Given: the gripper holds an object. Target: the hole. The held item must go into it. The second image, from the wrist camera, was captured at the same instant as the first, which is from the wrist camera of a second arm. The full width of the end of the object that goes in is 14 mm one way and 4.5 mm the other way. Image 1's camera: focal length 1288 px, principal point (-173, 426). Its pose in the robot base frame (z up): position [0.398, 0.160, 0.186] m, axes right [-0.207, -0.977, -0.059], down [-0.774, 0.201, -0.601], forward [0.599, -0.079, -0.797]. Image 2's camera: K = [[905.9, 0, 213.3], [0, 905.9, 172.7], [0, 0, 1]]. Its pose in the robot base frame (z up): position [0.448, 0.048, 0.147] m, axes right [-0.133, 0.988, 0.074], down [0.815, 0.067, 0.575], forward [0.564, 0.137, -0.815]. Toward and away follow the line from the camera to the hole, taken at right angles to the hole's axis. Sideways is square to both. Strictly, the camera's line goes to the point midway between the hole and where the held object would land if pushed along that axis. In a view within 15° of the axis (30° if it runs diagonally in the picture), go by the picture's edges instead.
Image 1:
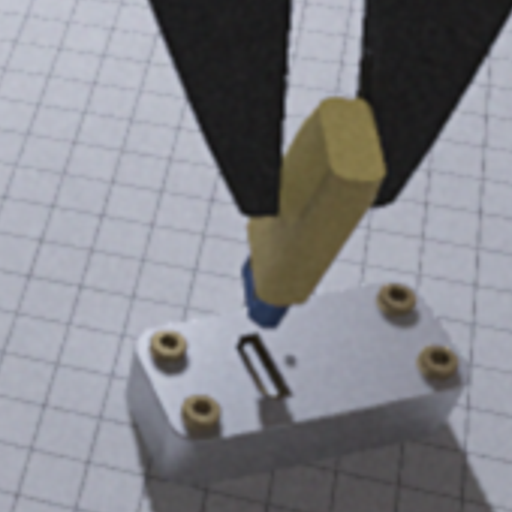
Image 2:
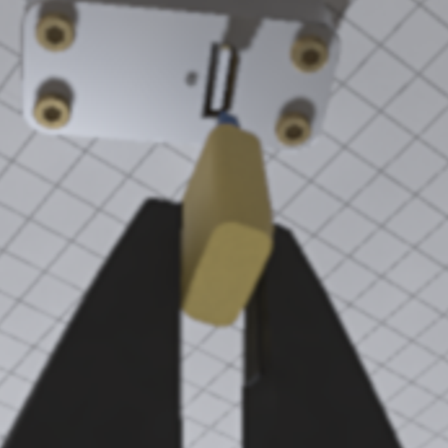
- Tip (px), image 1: (256, 294)
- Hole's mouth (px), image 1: (261, 366)
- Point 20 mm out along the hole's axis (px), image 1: (287, 285)
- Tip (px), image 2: (218, 151)
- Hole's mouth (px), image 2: (221, 82)
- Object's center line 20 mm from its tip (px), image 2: (222, 207)
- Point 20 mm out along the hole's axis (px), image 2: (232, 147)
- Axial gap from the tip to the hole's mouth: 10.1 mm
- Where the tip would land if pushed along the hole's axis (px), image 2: (214, 119)
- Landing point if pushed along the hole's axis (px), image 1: (244, 334)
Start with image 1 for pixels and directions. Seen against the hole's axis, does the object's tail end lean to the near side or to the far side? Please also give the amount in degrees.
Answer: 5.1° to the near side
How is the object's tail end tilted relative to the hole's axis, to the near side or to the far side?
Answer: Near side
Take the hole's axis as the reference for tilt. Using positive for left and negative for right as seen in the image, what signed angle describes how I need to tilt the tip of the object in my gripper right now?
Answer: -9.1°
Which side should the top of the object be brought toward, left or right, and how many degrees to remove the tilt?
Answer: Left, 9.1°
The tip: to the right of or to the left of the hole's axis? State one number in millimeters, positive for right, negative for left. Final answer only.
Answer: -4.1
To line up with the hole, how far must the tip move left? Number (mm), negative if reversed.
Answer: -4.1
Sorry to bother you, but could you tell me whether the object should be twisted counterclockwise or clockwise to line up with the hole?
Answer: Counterclockwise
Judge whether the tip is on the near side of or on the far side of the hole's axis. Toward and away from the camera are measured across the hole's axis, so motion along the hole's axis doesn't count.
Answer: Far side
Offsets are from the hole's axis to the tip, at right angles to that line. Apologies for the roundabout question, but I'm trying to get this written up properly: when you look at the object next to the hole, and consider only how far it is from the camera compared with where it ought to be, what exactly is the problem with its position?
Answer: It's too far from the camera
